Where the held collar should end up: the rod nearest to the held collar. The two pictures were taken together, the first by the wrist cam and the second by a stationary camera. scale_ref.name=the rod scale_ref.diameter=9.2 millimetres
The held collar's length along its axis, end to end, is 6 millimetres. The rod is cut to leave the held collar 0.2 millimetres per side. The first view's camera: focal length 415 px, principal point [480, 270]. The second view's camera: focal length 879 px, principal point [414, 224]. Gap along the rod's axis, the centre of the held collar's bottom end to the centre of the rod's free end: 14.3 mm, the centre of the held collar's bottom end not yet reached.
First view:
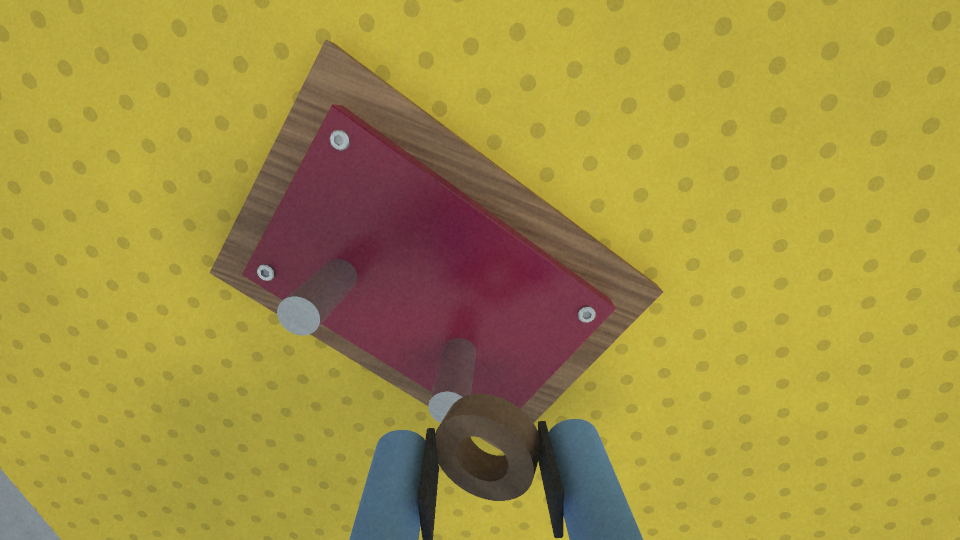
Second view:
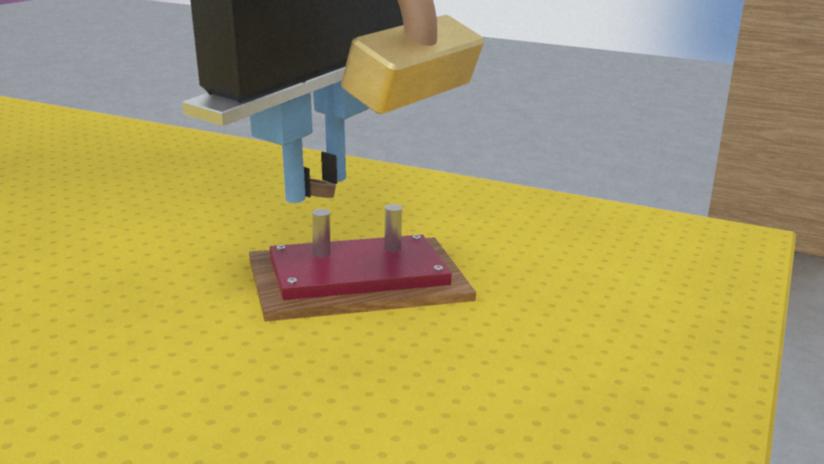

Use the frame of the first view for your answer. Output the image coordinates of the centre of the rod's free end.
[448, 408]
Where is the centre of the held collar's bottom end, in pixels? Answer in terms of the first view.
[492, 434]
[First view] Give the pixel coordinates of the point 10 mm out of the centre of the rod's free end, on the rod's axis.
[442, 441]
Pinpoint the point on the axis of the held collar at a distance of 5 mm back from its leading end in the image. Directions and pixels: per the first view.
[483, 454]
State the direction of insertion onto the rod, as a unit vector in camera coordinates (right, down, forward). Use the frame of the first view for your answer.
[0.06, -0.36, 0.93]
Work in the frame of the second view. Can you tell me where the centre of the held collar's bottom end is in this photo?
[315, 193]
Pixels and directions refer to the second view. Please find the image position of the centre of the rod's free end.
[321, 212]
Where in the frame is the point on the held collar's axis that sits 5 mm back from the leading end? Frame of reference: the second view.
[317, 183]
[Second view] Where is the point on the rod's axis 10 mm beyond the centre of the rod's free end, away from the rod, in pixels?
[321, 193]
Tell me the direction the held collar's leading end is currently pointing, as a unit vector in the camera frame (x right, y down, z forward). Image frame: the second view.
[-0.20, 0.97, 0.15]
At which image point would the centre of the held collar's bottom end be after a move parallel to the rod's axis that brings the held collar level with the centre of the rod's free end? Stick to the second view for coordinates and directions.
[315, 220]
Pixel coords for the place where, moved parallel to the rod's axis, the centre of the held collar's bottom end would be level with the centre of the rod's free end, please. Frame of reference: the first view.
[494, 387]
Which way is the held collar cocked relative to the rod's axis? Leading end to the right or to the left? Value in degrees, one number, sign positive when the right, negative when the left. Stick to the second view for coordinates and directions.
-11
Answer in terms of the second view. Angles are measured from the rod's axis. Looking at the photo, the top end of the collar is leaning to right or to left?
right
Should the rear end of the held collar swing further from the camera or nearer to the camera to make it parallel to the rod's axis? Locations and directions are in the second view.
nearer
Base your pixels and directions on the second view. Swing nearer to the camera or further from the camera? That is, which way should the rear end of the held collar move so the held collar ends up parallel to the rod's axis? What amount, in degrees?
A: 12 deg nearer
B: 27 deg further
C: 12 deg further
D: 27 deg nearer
A
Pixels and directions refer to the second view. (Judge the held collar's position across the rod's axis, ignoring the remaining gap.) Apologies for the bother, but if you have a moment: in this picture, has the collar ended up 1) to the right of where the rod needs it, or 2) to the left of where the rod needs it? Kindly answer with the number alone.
2
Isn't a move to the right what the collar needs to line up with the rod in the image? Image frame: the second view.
Yes
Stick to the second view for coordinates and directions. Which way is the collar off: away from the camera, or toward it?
toward
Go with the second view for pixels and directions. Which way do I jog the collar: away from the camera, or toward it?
away
